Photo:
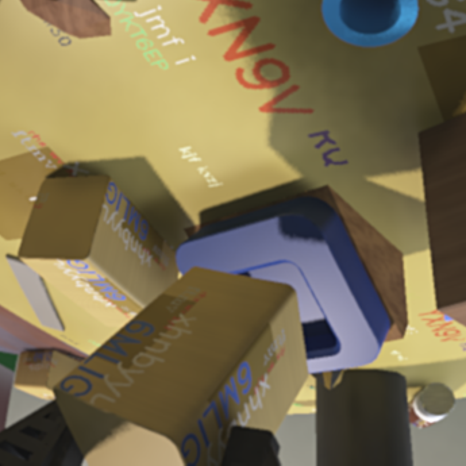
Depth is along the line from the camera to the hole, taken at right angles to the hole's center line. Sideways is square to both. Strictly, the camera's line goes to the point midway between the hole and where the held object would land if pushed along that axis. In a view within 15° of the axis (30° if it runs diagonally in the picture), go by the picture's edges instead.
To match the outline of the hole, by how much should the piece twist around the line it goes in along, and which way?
Anticlockwise, 21.8°.
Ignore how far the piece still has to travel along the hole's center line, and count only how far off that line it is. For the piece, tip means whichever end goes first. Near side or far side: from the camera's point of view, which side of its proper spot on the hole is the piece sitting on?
Near side
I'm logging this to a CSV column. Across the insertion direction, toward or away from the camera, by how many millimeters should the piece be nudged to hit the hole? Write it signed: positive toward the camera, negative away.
-19
